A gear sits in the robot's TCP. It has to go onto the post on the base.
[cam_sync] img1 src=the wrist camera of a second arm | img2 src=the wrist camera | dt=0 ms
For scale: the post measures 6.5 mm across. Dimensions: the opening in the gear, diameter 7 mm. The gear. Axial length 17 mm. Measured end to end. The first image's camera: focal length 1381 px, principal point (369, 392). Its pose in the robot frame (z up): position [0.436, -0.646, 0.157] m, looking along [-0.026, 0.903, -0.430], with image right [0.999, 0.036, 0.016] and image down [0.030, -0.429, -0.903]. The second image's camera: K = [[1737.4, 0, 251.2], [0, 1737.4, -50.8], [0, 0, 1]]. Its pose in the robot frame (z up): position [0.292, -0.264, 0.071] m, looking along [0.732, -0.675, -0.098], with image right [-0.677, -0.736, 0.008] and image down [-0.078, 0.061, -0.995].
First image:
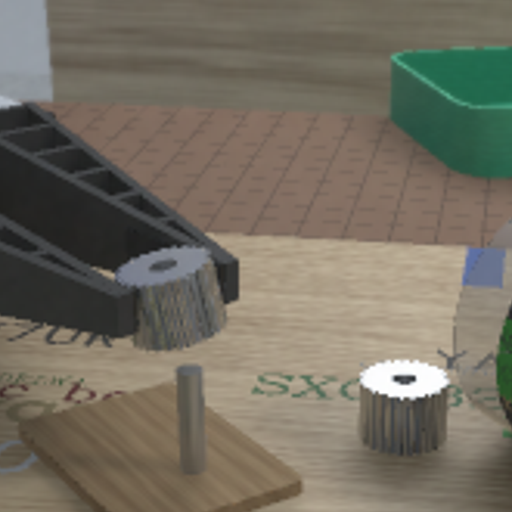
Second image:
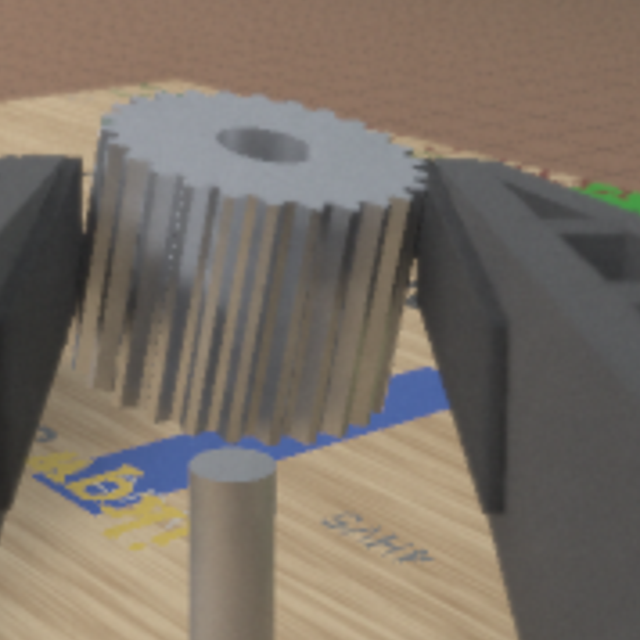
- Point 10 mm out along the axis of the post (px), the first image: (187, 330)
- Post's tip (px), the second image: (232, 464)
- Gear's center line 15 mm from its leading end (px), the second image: (261, 167)
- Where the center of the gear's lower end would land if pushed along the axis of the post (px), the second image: (226, 483)
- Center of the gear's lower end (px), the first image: (179, 330)
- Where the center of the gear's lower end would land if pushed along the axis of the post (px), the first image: (181, 364)
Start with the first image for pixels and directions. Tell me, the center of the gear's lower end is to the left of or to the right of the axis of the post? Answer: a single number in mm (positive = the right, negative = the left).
-1.8
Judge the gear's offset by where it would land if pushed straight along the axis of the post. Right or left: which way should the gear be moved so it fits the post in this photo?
right
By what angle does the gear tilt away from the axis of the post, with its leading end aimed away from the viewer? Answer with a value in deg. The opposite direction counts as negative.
0.3
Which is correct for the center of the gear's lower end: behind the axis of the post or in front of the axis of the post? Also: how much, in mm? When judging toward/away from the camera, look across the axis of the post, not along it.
Behind, 3.1 mm
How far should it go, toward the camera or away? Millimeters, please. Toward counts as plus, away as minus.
+3.1 mm
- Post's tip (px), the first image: (189, 369)
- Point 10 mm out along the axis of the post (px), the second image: (233, 333)
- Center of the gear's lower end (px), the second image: (227, 363)
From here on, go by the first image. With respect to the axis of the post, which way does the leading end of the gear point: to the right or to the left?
Right
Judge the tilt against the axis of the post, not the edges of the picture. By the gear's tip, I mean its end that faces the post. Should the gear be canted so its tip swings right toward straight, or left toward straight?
Left
